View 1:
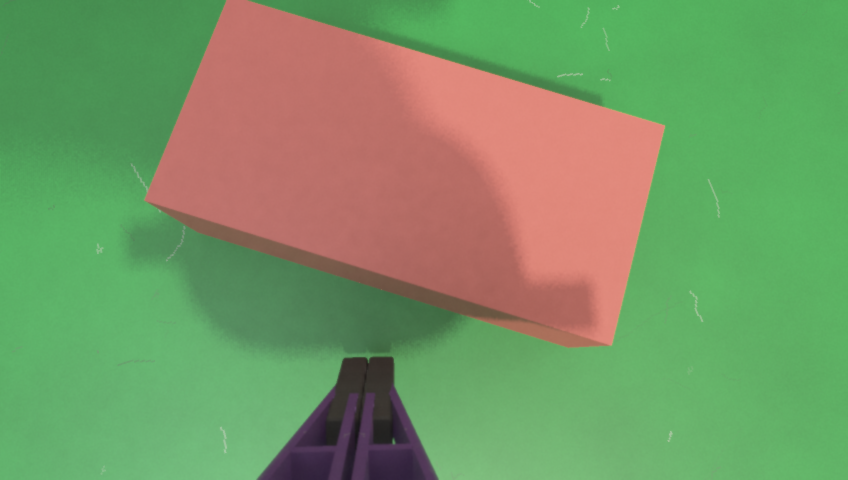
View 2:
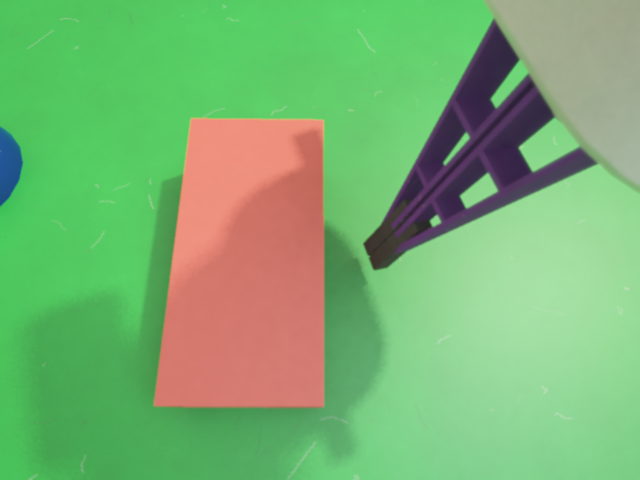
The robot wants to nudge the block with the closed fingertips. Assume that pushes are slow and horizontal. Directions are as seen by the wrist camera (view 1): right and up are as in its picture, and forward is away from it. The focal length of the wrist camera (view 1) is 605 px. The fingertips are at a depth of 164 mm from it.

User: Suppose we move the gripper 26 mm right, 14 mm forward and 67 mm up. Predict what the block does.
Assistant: It slides, and turns counterclockwise by about 35° (seen from above).

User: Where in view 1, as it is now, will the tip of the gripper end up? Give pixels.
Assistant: [461, 132]

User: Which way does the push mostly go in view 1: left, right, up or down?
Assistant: up

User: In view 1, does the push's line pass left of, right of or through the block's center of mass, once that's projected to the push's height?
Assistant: Right of it

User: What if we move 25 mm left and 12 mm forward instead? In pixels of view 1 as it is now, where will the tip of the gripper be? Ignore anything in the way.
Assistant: [286, 361]

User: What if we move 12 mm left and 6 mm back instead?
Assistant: [320, 375]

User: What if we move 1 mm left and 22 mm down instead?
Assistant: [365, 451]
